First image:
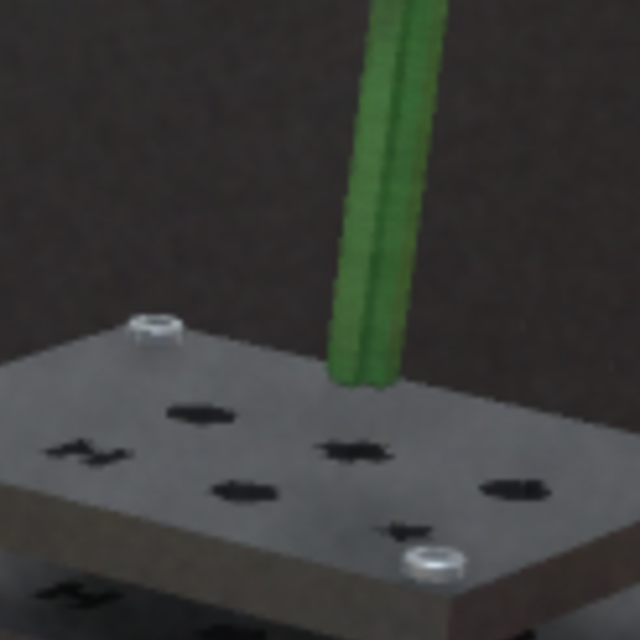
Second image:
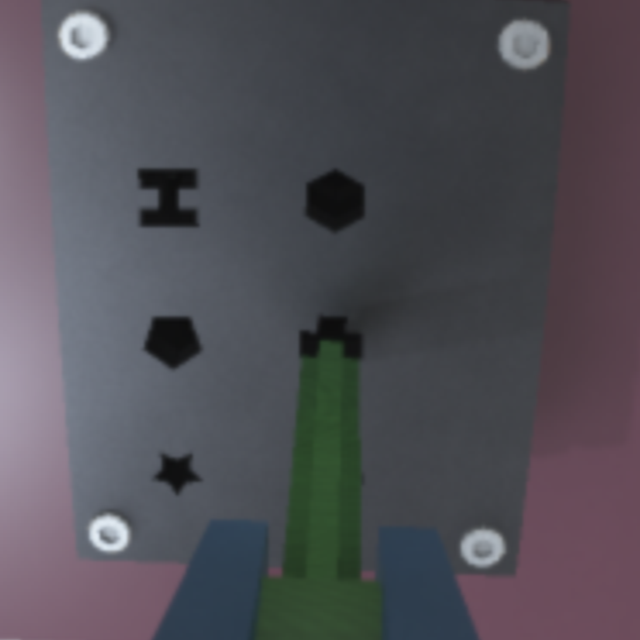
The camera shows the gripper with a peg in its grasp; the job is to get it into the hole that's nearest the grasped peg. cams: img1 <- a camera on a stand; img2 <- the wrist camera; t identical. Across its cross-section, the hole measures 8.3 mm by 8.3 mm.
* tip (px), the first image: (360, 381)
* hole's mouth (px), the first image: (355, 452)
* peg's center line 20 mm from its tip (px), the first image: (384, 198)
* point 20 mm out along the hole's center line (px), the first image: (372, 270)
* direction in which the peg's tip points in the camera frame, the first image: [-0.06, 0.91, 0.41]
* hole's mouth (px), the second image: (331, 345)
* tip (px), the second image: (330, 366)
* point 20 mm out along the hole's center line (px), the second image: (327, 407)
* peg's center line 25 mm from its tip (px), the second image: (326, 461)
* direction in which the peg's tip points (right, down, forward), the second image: [0.06, -0.55, 0.83]
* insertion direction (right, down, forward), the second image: [0.07, -0.52, 0.85]
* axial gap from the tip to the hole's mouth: 8 mm
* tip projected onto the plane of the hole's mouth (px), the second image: (331, 344)
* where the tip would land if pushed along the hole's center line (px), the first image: (354, 451)
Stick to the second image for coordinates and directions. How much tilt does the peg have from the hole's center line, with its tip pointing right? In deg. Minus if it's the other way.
-1
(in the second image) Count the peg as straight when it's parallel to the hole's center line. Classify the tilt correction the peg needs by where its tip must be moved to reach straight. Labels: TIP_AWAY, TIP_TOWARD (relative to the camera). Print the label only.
TIP_AWAY
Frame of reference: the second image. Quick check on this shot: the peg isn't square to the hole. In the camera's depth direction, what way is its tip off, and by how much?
Toward the camera, 2°
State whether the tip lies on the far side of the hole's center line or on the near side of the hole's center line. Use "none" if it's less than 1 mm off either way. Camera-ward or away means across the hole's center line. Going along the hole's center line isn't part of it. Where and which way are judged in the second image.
none
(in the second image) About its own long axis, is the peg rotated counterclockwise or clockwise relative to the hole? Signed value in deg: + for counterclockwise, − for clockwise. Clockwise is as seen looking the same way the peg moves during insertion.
-1
